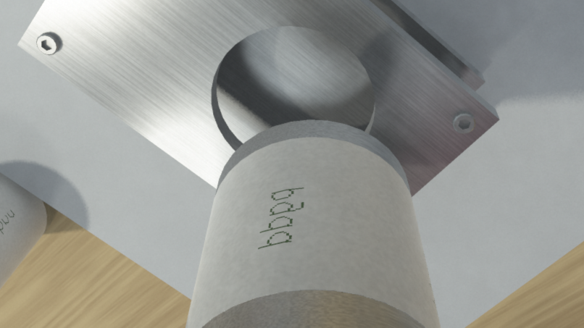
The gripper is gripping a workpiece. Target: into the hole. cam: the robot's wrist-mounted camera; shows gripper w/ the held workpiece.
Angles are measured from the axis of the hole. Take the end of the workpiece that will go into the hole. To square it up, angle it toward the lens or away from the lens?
Away from the lens
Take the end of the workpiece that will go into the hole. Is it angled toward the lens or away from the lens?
Toward the lens
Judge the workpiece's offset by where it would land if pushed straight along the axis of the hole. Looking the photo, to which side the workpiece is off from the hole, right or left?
Right
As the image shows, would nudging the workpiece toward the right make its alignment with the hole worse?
Yes
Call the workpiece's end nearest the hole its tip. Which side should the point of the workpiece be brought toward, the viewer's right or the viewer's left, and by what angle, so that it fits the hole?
The viewer's right, 6°
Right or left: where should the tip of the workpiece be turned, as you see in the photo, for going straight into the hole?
right
